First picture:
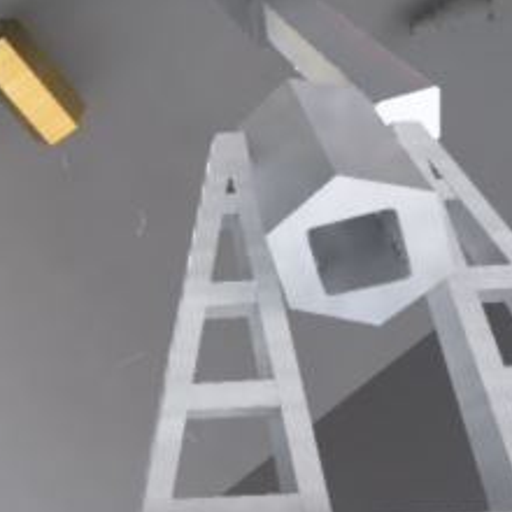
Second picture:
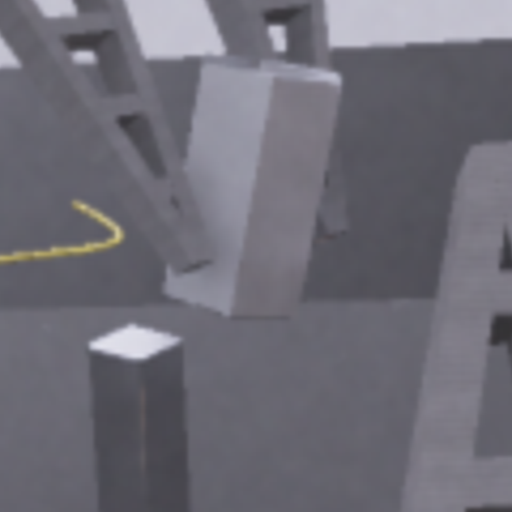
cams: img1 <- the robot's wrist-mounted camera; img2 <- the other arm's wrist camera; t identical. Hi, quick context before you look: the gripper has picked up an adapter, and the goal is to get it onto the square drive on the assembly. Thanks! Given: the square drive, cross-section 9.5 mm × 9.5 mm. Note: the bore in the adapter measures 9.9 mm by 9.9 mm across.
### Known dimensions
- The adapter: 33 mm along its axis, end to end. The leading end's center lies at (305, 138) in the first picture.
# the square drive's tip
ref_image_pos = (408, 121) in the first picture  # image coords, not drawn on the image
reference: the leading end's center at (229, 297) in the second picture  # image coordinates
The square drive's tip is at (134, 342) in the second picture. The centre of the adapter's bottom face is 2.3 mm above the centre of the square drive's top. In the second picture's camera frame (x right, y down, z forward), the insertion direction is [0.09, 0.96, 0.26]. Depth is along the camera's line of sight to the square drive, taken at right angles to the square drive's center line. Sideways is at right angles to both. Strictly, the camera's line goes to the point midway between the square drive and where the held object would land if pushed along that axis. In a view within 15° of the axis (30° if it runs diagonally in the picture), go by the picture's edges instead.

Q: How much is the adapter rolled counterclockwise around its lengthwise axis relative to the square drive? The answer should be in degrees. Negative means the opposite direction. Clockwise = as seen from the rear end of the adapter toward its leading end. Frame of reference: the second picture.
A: 7
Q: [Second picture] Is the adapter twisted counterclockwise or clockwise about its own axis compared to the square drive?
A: counterclockwise
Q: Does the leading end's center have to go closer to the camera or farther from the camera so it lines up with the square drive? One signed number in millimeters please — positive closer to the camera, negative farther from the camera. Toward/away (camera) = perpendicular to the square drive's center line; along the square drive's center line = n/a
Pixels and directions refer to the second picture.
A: 10.6
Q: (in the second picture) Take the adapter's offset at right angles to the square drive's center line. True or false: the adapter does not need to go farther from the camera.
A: True
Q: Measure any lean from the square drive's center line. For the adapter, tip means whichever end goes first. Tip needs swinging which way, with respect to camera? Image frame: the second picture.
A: Away from the camera.
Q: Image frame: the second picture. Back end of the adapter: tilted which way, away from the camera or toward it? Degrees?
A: Away from the camera, 4°
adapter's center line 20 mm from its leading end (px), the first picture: (334, 200)
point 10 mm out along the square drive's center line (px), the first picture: (443, 152)
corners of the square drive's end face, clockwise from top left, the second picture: (85, 345), (130, 326), (184, 339), (139, 359)
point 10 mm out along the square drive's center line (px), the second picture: (130, 273)
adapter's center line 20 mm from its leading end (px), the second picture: (254, 160)
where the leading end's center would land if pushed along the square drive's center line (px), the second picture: (229, 313)
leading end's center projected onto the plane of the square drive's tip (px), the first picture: (299, 131)
